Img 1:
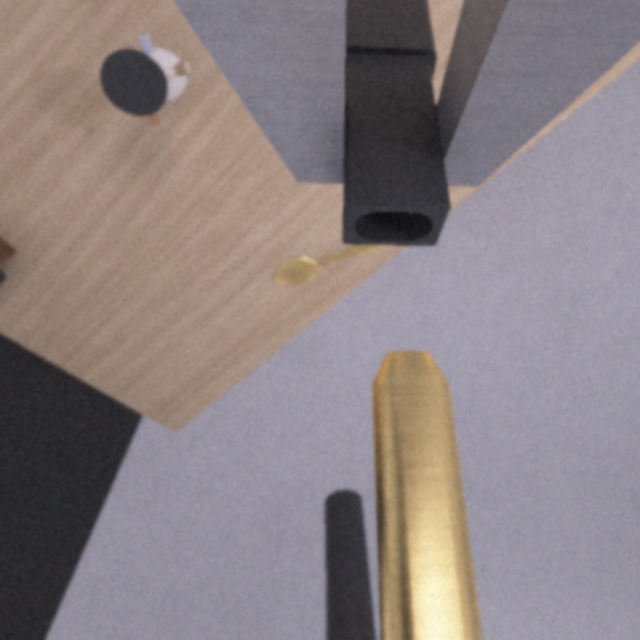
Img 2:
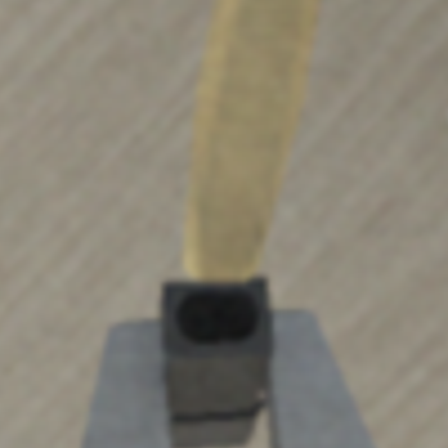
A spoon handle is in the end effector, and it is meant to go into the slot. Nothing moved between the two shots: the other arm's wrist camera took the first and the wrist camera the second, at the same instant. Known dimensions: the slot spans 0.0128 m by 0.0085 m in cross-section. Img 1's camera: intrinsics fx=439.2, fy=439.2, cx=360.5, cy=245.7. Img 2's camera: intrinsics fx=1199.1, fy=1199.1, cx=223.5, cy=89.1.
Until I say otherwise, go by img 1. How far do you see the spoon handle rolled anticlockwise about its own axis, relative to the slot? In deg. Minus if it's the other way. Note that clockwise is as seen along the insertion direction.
-5

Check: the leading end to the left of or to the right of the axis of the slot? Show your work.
Leading end at x=408, y=355, slot at x=393, y=227
Gap along the axis ≈ 21.0 mm
Pushed straight in, it lands at x=399, y=228
Its miss has a component of 5.7 px to the right
Scale that way ≈ 6.2 px/mm
Offset = 5.7 / 6.2 = 0.9 mm
So: right

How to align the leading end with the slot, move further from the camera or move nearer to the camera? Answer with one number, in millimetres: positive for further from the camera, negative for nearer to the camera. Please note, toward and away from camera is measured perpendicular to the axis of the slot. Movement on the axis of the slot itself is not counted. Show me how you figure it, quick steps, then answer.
Img 1: leading end at x=408, y=355, slot at x=393, y=227
Img 2: leading end at x=219, y=267, slot at x=217, y=315
Let g be the gap along the axis, d the offset away from img 1's camera, and s the offset to the right in img 1
s ≈ 0.9 mm
In img 1 it looks 17.7 mm out along the axis: 0.83 g + 0.56 d = 17.7
In img 2 it looks 6.4 mm out along the axis: 0.3 g + 0.87 d - 0.39 s = 6.4
Solving: g = 21.0 mm, d = 0.5 mm
So: -0.5
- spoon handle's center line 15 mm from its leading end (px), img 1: x=418, y=478
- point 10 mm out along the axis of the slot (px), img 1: x=397, y=282
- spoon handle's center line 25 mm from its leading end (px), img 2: x=231, y=200
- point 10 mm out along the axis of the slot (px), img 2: x=222, y=294
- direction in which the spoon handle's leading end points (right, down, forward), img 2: [-0.06, 0.44, 0.90]
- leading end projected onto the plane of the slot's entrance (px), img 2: x=211, y=314
